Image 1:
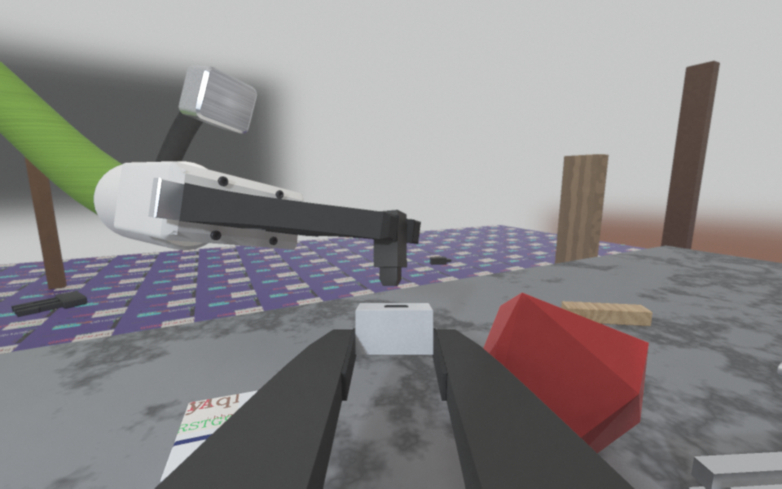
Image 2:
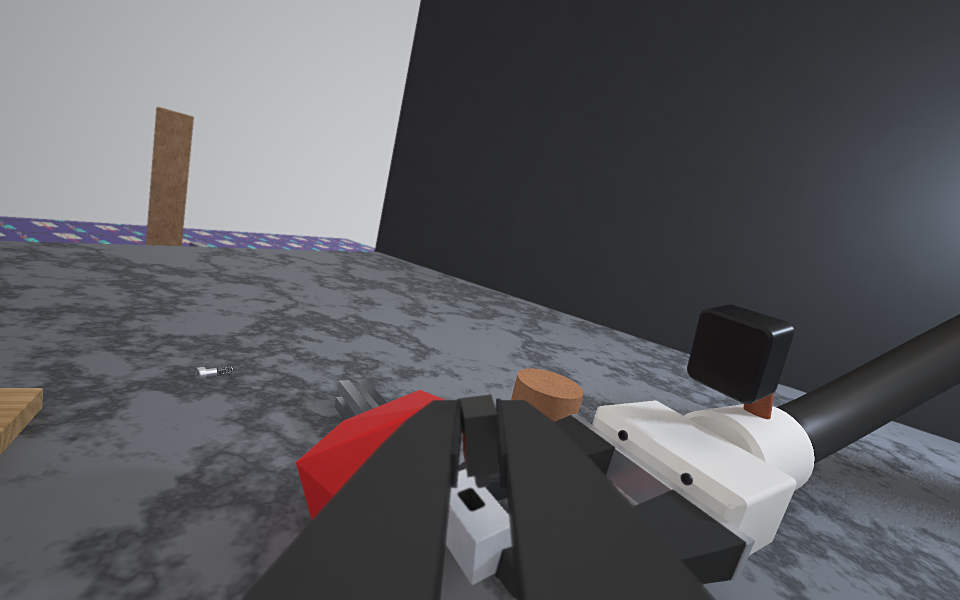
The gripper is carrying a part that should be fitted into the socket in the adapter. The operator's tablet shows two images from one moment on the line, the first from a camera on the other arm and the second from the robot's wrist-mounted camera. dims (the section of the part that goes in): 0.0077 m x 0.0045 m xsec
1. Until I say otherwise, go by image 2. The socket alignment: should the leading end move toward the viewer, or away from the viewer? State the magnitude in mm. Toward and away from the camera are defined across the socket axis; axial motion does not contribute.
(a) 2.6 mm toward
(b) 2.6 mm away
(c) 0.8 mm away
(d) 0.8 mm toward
c
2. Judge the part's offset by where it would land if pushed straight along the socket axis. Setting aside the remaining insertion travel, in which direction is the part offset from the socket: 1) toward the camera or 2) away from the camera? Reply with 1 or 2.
1
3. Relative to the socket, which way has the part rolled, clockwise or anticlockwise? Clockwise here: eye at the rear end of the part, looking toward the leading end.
Clockwise
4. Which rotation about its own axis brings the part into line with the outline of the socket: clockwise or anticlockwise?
Anticlockwise
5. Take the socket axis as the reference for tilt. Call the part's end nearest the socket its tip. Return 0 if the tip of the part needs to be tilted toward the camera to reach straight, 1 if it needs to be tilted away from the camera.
0
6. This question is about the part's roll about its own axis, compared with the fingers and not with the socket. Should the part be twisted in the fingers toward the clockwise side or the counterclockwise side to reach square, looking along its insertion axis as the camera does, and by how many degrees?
the clockwise side, 9 degrees
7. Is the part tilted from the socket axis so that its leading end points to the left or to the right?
Right
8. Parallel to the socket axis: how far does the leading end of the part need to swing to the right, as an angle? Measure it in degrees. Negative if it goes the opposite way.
-6
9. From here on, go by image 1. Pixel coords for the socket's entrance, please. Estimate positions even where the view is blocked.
(396, 306)
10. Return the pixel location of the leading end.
(390, 286)
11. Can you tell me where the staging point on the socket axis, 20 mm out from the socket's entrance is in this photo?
(396, 254)
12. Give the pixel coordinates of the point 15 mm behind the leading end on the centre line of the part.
(390, 247)
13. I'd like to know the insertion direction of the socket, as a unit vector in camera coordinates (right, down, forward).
[0.00, 1.00, 0.00]
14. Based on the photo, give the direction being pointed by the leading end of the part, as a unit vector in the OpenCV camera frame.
[0.00, 0.99, -0.13]
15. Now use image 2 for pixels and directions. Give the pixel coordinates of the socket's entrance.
(471, 499)
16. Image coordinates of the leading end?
(481, 481)
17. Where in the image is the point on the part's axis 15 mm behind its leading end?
(479, 443)
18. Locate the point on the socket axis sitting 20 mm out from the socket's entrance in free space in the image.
(475, 446)
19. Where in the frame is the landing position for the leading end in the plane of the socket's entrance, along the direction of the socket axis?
(479, 501)
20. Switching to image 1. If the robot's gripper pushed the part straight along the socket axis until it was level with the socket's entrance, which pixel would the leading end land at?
(390, 307)
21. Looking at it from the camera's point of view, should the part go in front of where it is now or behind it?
behind
